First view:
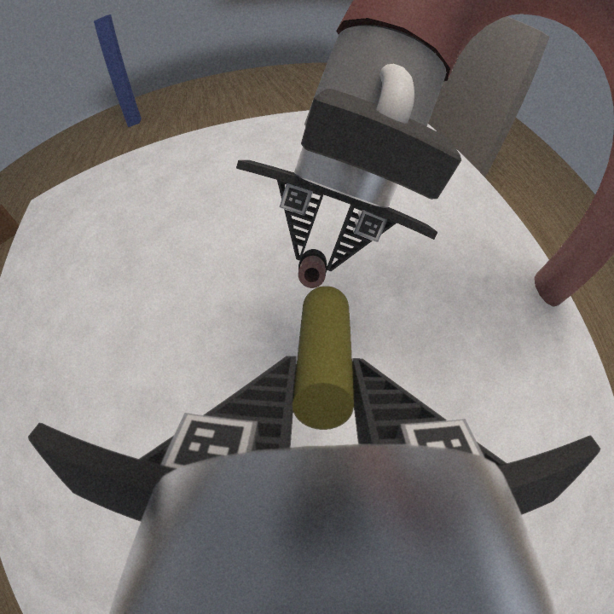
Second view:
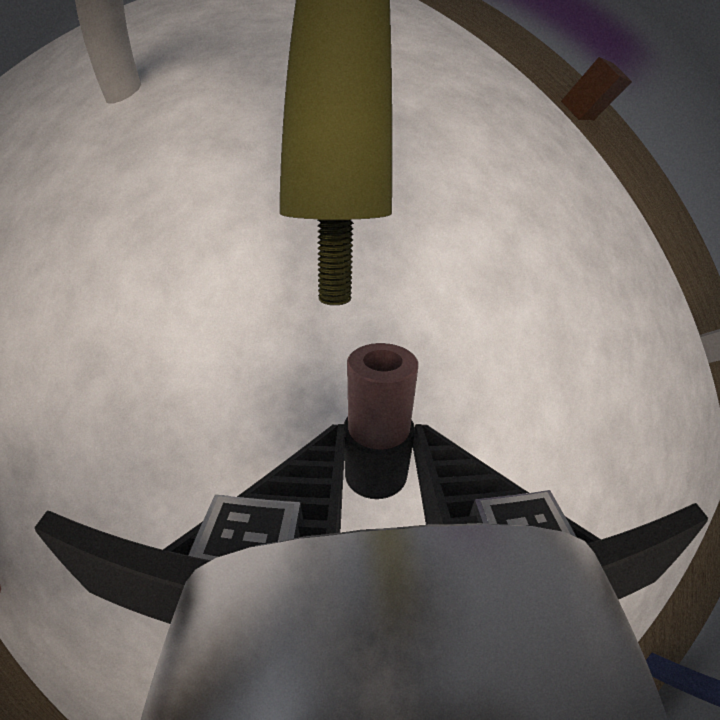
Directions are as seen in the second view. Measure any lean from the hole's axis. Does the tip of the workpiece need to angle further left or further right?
Further right

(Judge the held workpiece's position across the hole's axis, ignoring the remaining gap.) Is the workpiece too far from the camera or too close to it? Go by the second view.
Too far from the camera, by 6 mm.

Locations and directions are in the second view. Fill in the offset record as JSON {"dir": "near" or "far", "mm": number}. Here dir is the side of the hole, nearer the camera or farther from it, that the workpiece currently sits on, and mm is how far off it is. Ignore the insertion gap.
{"dir": "far", "mm": 6}

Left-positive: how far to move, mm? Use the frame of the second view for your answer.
-11 mm
